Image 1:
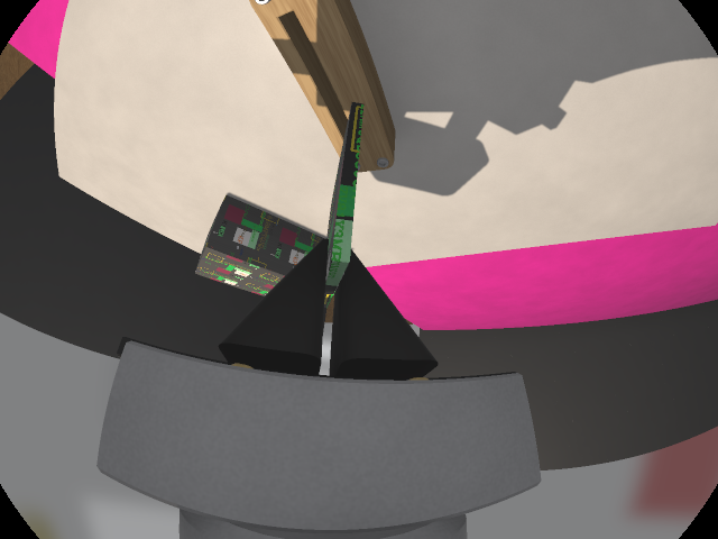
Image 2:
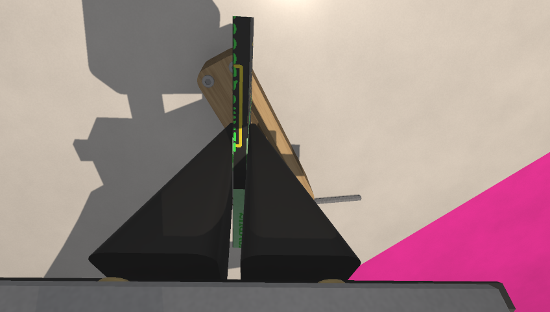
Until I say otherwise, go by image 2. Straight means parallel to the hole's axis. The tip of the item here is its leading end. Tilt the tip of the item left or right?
Left

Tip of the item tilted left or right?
Right

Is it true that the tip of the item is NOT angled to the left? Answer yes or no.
yes

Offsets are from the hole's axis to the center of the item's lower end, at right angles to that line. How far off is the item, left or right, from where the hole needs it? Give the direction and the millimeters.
7.6 mm left

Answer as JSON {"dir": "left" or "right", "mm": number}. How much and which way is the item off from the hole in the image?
{"dir": "left", "mm": 7.6}

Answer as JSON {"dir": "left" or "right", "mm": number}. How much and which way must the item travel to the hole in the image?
{"dir": "right", "mm": 7.6}

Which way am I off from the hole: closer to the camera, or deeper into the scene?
Closer to the camera.

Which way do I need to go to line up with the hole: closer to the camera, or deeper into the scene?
Deeper into the scene.

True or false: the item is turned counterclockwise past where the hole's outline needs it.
False

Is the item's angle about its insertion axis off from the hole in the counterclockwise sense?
No.

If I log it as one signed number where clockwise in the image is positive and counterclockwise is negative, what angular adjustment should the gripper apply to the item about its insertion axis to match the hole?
-29°

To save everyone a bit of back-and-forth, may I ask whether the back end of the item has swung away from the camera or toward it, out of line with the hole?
Toward
